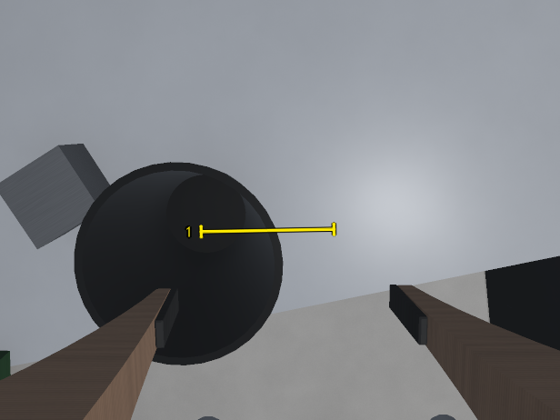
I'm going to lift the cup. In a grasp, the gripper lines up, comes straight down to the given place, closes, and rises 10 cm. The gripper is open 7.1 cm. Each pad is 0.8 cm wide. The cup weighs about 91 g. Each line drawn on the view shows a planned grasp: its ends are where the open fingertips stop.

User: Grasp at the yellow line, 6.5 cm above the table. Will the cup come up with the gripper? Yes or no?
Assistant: Yes
